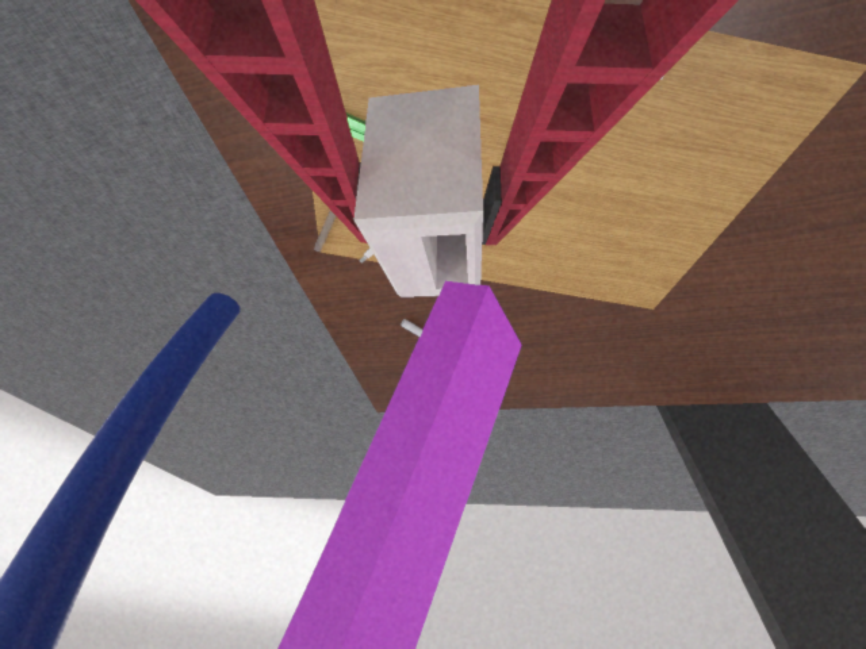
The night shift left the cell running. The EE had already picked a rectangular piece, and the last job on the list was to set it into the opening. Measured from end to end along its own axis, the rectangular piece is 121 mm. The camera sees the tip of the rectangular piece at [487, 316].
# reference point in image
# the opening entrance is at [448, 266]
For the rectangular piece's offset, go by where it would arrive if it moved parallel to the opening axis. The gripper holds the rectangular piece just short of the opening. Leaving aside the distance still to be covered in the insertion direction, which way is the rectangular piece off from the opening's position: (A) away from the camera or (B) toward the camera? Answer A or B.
B
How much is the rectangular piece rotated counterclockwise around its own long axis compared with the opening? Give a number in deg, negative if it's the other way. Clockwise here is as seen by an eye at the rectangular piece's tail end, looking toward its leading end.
+21
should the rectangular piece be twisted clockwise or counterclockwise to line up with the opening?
clockwise
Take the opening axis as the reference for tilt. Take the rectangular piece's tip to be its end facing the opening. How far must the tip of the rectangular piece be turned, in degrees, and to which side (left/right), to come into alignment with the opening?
22 degrees, left
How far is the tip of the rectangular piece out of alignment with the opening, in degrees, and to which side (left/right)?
22 degrees, right
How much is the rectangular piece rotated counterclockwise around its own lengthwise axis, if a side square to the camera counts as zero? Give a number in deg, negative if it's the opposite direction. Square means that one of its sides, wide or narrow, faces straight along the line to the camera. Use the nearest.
+27
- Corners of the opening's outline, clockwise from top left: [420, 236], [465, 233], [468, 287], [435, 289]
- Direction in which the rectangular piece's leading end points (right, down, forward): [0.39, -0.88, 0.28]
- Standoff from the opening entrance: 20 mm
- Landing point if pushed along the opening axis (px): [485, 255]
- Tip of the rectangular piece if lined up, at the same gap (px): [447, 323]
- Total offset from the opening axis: 13 mm
